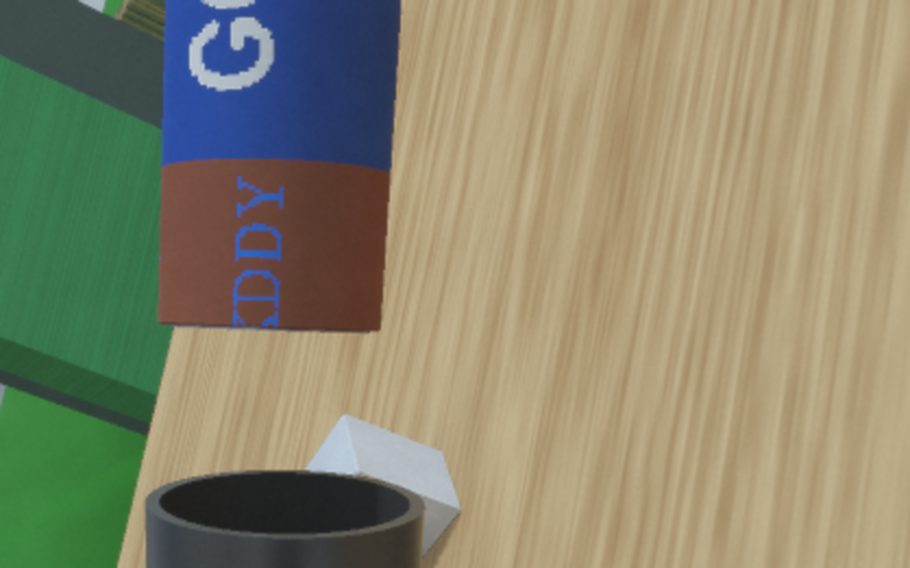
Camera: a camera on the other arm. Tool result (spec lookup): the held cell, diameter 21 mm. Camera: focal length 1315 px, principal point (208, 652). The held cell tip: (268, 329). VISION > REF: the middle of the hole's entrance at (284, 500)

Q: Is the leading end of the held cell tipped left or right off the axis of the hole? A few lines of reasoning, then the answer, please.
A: Leading end at (268, 329)
20 mm back along its center line: (278, 102)
If it were straight, that would be at (272, 99)
The difference has a component of 6.3 px right
At about 11.16 px/mm, that's 6.3 / 11.16 = 0.6 mm
Its back end leans asin(0.6 / 20) = 2° that way, so its leading end points left
So: Left
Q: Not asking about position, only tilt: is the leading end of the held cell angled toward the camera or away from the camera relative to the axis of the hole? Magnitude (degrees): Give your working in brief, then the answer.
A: If it were straight, the held cell would be seen about 83° from end-on
It's seen about 90° from end-on
Its back end leans 90 - 83 = 7° away from the camera, so its leading end points toward the camera
So: 7 degrees toward
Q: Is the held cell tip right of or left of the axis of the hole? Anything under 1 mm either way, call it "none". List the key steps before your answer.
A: Leading end at (268, 329), hole at (284, 500)
Gap along the axis ≈ 12.5 mm
Pushed straight in, it lands at (266, 461)
Its miss has a component of 18.0 px left
Scale that way ≈ 10.88 px/mm
Offset = 18.0 / 10.88 = 1.7 mm
So: Left
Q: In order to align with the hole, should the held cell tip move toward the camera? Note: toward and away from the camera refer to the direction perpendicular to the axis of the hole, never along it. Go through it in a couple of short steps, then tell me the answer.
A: Leading end at (268, 329), hole at (284, 500)
Gap along the axis ≈ 12.5 mm
Pushed straight in, it lands at (266, 461)
Its miss has a component of 39.1 px away from the camera
Scale that way ≈ 2.5 px/mm
Offset = 39.1 / 2.5 = 15.6 mm
So: Yes
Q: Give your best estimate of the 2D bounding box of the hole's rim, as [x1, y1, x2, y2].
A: [159, 472, 410, 533]
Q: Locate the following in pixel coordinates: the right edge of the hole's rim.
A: (410, 502)
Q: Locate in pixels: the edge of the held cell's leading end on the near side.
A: (268, 330)
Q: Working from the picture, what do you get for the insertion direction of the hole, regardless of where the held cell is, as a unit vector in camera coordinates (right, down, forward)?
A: [0.00, 0.94, 0.35]
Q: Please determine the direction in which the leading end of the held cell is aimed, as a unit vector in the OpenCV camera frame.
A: [-0.03, 0.97, 0.25]
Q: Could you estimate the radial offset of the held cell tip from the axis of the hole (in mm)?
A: 15.7
